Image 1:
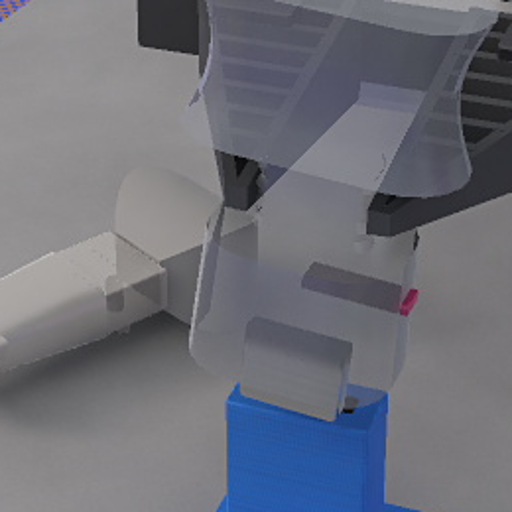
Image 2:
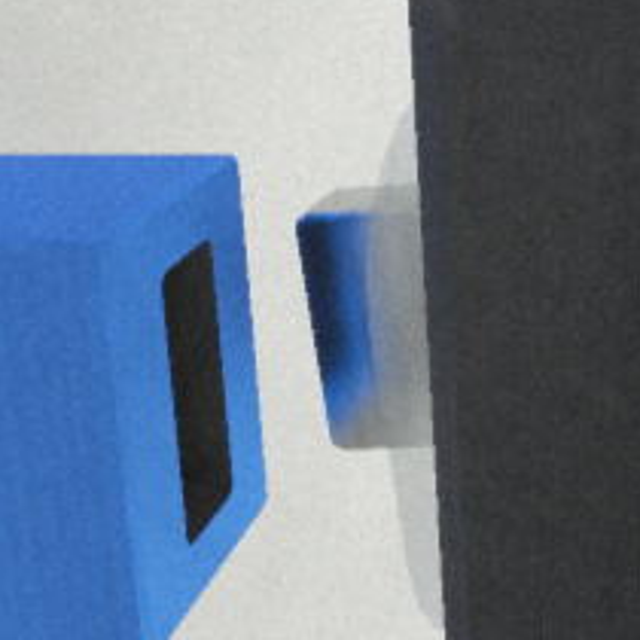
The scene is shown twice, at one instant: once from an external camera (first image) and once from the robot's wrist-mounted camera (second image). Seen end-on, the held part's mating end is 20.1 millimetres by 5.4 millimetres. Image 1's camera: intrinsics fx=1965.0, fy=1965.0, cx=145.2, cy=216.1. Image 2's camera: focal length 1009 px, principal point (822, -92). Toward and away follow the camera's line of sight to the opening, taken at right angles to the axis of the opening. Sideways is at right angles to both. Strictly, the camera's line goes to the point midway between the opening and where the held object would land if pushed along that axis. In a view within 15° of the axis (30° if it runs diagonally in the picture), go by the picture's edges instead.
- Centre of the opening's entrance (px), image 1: (307, 395)
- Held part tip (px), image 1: (290, 402)
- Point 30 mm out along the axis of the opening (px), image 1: (309, 267)
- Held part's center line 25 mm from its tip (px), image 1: (305, 292)
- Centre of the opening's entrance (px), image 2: (199, 390)
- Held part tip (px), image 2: (330, 319)
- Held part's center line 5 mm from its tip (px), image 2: (391, 315)
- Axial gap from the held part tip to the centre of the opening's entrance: 5 mm
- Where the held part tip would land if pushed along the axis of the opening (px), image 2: (269, 319)
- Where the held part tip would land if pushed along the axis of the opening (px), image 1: (290, 422)
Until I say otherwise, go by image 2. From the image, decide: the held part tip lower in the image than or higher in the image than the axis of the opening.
Higher
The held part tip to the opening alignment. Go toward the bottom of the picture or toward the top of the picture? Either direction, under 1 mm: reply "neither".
Down
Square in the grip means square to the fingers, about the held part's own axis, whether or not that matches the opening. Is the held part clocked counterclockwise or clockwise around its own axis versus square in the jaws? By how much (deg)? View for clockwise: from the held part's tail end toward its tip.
0 deg
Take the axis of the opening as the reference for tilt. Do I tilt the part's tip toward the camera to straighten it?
Yes.
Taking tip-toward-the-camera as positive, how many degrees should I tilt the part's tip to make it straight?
5 degrees
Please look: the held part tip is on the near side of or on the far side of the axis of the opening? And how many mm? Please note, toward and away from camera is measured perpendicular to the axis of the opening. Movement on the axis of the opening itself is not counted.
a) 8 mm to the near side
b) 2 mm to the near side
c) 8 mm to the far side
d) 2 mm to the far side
c
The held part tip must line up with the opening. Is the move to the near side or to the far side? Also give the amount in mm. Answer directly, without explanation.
Near side, 8 mm
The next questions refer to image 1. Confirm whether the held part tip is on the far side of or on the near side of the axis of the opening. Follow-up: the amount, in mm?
Near side, 9 mm
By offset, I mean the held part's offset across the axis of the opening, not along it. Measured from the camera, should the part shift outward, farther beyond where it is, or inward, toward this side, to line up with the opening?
Outward
